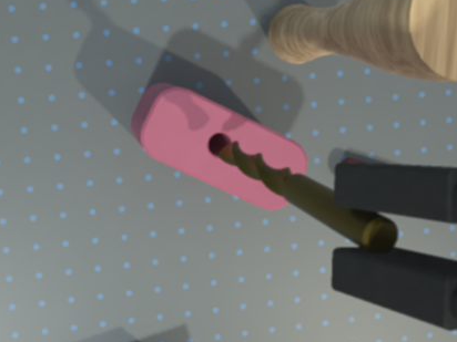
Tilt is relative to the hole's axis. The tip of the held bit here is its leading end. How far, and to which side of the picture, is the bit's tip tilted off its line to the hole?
7° to the left
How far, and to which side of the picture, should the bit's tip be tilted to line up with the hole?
7° to the right
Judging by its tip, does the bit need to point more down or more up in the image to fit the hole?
down
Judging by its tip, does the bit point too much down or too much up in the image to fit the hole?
up
